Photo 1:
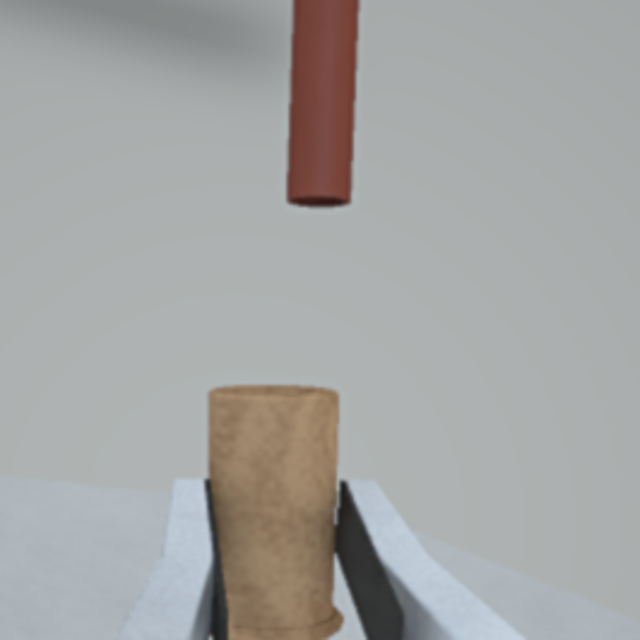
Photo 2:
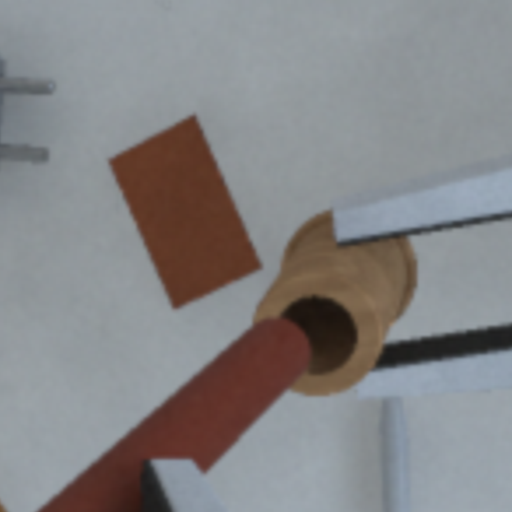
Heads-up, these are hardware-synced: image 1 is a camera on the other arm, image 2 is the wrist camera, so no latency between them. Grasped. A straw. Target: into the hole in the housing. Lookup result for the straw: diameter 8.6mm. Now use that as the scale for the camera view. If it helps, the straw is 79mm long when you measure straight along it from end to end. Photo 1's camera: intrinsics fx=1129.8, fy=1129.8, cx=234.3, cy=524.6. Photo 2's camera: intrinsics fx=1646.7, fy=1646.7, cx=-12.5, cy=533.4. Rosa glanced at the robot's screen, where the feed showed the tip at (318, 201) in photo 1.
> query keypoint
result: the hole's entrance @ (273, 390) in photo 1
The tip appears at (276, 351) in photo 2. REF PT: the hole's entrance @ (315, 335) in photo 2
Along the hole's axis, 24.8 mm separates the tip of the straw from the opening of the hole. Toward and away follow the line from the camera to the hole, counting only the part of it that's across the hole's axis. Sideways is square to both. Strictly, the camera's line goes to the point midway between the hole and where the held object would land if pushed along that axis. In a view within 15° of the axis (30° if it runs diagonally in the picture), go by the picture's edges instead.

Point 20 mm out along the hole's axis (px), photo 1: (276, 238)
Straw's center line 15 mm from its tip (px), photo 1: (323, 84)
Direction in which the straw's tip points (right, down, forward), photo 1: [-0.03, 0.99, 0.10]
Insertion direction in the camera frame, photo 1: [-0.01, 0.98, 0.22]
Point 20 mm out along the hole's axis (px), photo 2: (290, 381)
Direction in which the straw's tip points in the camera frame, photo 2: [0.44, -0.37, 0.82]
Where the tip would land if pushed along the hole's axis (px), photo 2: (308, 296)
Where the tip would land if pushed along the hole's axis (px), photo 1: (314, 390)

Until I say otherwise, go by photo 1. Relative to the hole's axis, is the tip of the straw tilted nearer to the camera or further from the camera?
Nearer

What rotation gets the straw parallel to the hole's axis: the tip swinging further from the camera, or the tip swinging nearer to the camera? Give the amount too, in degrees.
7° further

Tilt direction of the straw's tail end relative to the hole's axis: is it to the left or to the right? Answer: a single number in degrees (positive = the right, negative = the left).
1
